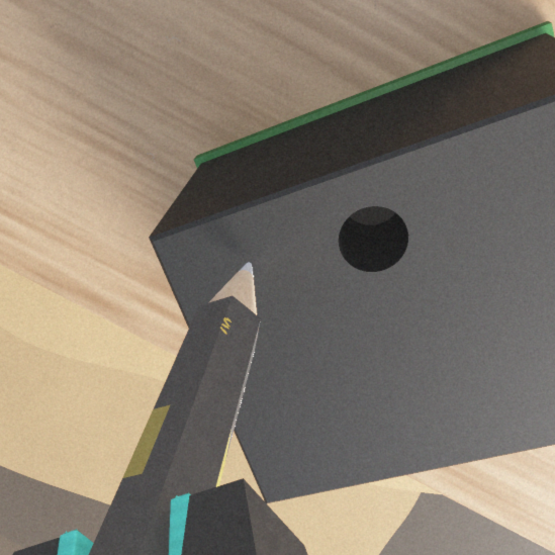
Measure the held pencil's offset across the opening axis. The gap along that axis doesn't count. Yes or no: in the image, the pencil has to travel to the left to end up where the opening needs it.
No
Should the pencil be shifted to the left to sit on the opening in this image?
No
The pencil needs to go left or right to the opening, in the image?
Right
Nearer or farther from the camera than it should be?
farther
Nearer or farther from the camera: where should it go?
nearer
